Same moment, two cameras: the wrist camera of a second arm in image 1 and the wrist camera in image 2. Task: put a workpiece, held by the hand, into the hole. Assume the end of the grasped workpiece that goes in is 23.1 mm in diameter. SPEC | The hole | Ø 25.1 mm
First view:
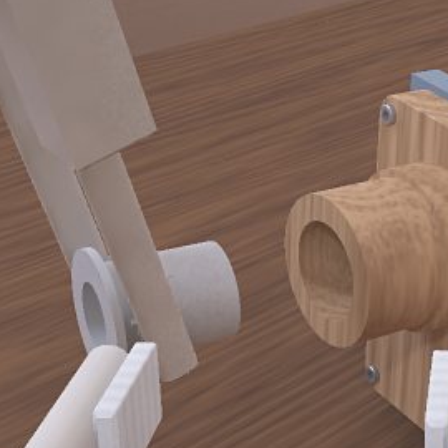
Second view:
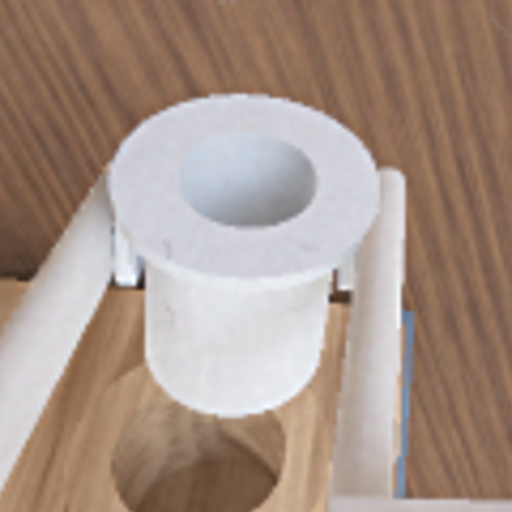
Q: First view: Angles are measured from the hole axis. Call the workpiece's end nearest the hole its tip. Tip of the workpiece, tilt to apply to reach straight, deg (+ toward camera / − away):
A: -5°
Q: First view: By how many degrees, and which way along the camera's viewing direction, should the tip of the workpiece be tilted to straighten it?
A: 5° away from the camera
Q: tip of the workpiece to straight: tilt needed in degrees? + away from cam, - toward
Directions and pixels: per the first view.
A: +5°
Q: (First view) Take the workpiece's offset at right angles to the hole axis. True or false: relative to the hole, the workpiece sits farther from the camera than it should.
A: True
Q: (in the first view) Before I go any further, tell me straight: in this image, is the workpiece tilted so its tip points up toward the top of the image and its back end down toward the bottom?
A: No
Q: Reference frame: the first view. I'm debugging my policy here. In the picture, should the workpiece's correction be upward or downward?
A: Downward
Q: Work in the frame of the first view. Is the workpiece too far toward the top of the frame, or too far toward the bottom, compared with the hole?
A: Too far toward the top
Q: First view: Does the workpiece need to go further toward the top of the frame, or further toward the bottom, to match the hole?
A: Further toward the bottom
